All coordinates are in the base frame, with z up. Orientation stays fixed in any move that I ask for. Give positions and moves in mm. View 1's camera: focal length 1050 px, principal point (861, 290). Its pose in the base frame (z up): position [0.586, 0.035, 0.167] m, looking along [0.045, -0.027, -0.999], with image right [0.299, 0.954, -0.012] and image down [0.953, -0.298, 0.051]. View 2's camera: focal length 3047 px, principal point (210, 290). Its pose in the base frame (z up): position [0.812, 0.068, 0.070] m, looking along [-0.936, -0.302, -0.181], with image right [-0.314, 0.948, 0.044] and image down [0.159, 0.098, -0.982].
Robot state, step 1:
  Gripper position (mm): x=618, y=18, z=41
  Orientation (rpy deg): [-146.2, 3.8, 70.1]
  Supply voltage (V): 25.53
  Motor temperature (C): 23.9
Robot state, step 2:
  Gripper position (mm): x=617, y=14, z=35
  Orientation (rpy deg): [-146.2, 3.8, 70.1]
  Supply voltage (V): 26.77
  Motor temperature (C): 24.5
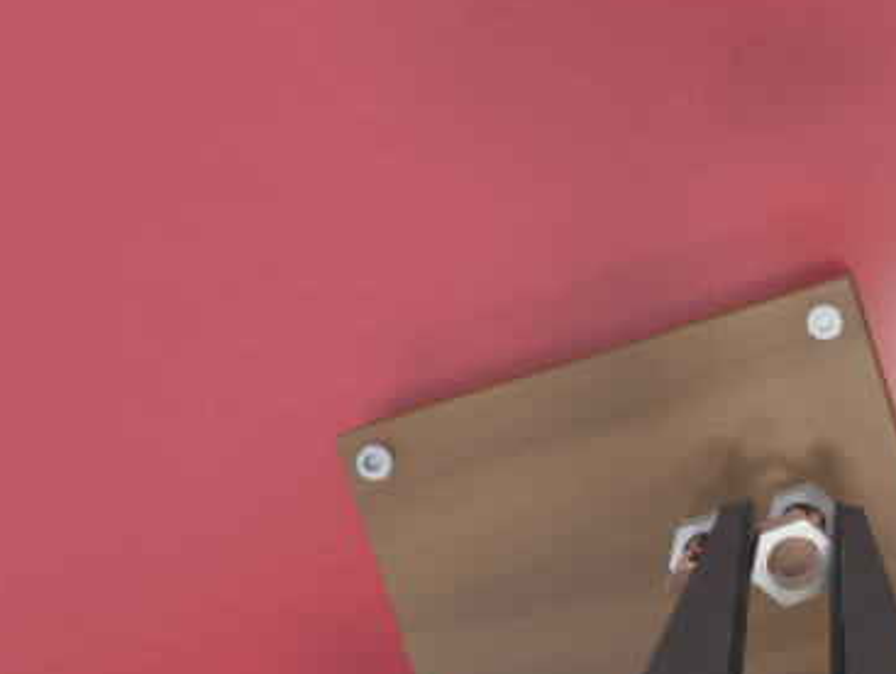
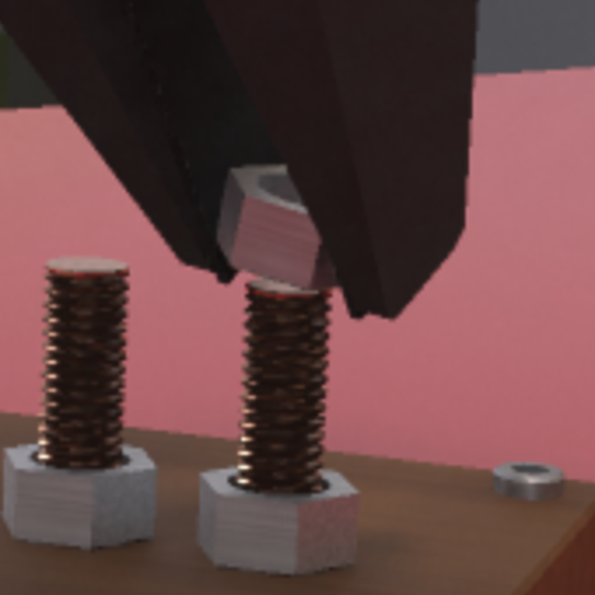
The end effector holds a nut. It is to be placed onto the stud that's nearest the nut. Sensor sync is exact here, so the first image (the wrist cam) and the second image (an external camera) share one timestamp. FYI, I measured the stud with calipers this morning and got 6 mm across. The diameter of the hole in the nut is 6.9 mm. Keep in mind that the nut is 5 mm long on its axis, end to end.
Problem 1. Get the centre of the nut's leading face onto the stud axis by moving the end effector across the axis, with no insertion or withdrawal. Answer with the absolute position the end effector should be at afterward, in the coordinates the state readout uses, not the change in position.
x=618, y=14, z=35
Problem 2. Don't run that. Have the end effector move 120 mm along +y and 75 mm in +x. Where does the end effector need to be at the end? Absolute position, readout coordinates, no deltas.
x=692, y=134, z=35
